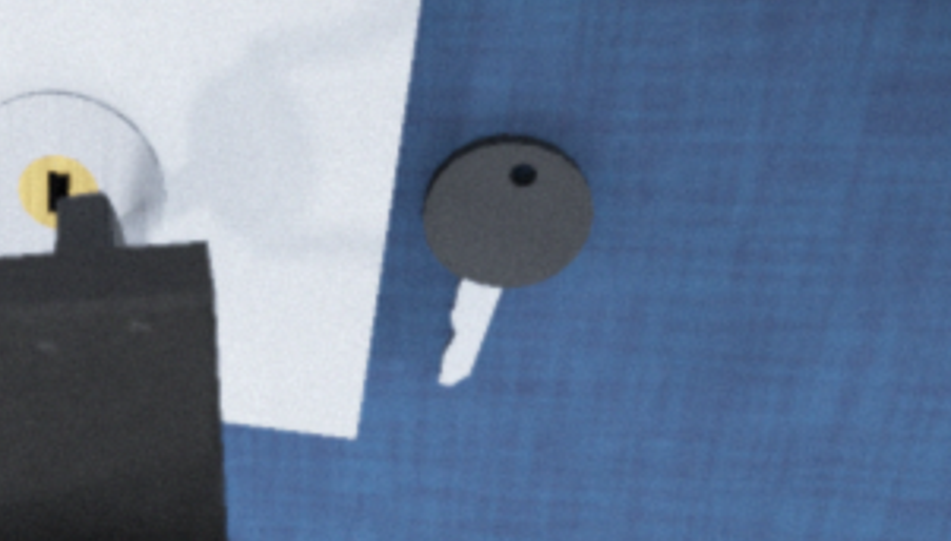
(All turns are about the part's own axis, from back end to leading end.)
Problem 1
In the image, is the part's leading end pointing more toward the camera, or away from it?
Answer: Away
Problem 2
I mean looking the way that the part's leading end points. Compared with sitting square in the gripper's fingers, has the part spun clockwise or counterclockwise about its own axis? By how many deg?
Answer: Counterclockwise, 9°
